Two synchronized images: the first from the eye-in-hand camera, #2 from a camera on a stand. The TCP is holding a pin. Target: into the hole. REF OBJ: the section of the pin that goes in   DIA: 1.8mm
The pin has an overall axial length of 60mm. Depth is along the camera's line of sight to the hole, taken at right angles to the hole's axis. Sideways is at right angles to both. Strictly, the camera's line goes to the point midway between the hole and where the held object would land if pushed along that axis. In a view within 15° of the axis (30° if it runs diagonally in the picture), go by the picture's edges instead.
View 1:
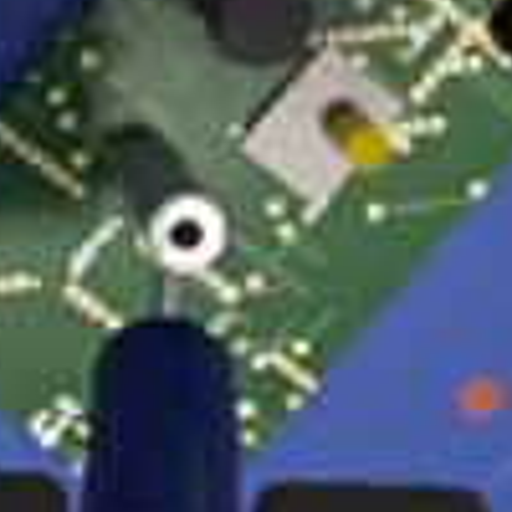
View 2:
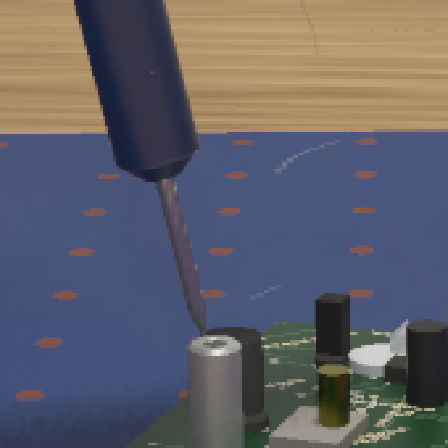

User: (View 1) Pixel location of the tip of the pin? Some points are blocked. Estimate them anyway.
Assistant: (167,266)

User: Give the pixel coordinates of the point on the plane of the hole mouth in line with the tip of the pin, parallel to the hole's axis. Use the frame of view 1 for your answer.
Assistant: (163,258)

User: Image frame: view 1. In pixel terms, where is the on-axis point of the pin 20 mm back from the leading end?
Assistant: (164,386)

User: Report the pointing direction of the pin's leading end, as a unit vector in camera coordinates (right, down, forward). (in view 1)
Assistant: [0.03, -0.24, 0.97]

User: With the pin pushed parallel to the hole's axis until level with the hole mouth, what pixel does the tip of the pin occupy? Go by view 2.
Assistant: (204,349)

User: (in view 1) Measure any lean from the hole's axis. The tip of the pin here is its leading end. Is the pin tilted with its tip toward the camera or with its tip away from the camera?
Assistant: It's tilted 6° with its tip away from the camera.

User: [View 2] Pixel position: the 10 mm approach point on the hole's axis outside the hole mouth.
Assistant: (212,246)

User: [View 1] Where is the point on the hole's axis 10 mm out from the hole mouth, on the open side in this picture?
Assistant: (221,289)

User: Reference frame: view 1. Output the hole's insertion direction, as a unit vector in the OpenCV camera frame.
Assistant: [-0.18, -0.24, 0.95]

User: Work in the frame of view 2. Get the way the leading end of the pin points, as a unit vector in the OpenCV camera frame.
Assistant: [0.23, 0.88, 0.43]

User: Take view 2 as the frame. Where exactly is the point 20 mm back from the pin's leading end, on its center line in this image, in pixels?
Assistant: (156,147)

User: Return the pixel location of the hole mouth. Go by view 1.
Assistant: (187,235)

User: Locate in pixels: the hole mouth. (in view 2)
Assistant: (214,342)

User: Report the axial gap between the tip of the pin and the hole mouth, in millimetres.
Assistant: 1.4

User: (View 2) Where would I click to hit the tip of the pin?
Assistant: (204,336)

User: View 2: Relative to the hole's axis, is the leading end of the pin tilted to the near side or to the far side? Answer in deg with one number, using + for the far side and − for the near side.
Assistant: +3

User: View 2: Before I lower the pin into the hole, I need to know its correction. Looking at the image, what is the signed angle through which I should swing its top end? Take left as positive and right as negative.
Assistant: -12°

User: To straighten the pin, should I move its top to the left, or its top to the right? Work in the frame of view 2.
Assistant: Top to the right

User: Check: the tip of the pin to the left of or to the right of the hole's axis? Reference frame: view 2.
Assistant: Left

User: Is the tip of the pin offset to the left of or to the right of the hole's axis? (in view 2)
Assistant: Left
